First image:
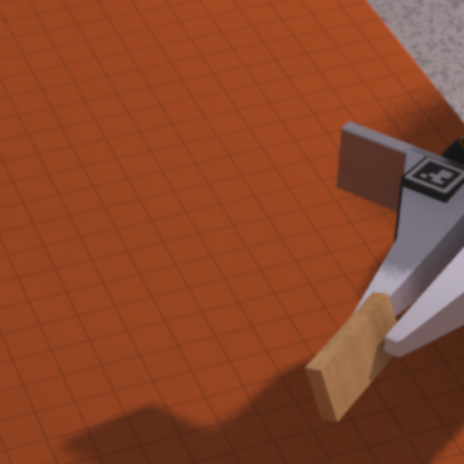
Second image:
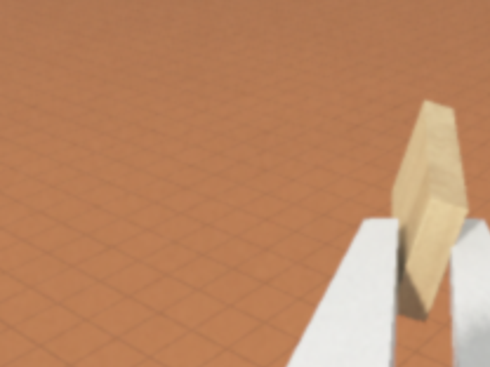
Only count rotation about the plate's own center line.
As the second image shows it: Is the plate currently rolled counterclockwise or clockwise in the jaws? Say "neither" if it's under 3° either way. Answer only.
clockwise
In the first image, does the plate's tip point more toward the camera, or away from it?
toward
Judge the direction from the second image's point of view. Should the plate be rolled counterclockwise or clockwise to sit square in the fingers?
counterclockwise
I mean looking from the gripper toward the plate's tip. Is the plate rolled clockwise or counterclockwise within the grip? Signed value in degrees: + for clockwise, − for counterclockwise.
19
